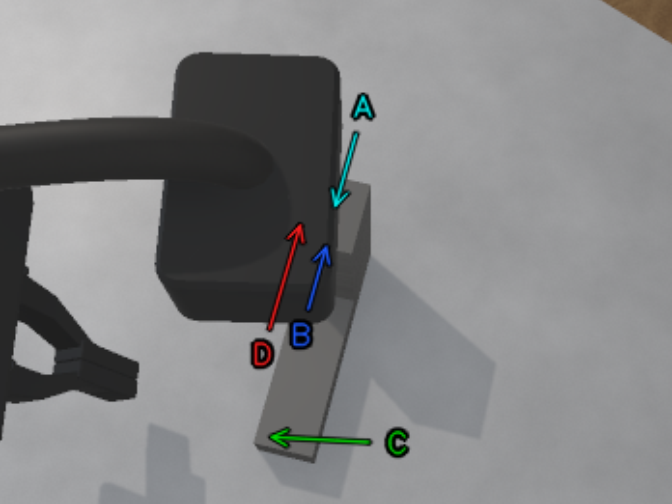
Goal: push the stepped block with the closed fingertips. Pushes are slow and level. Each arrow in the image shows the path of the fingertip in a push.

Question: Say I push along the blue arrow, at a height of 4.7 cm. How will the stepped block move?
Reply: It slides along with almost no turn.
